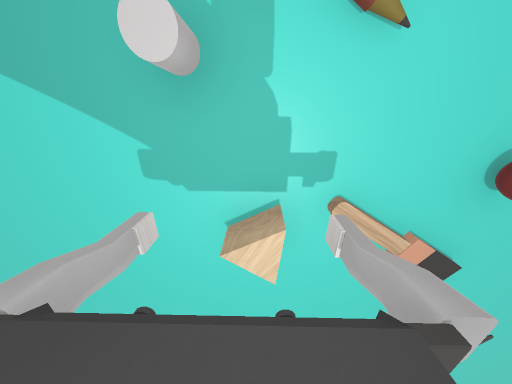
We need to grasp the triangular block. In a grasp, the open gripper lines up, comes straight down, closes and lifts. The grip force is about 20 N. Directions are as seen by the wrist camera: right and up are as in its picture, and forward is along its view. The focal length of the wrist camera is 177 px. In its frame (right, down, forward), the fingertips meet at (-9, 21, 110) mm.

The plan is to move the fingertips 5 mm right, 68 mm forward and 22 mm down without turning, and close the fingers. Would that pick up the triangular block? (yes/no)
yes

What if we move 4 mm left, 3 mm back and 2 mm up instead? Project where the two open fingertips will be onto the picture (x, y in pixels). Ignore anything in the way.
(145, 221) and (322, 224)

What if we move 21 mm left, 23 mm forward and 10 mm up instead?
(146, 205) and (286, 207)

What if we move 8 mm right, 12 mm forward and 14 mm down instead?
(178, 241) and (332, 244)

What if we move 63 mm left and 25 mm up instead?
(54, 184) and (224, 187)
